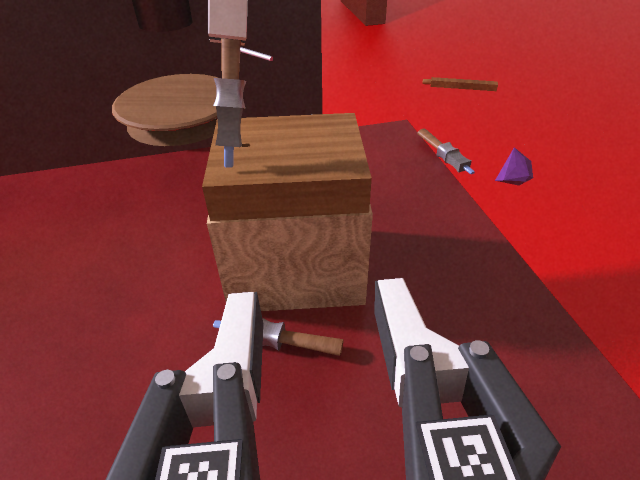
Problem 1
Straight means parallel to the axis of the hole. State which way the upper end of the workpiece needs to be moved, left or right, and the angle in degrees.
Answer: Left, 11 degrees
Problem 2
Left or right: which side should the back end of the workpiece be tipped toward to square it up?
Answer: Left
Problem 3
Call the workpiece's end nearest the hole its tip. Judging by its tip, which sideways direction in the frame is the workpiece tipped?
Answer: Left
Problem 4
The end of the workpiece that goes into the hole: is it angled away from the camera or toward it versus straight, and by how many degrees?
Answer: Toward the camera, 25°
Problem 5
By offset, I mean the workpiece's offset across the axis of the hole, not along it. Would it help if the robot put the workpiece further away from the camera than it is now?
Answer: Yes
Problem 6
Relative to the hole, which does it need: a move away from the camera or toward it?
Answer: away
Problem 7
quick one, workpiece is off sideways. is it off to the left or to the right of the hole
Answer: to the left
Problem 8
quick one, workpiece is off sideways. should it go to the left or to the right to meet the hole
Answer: to the right
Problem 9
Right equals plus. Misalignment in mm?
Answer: -9.3 mm
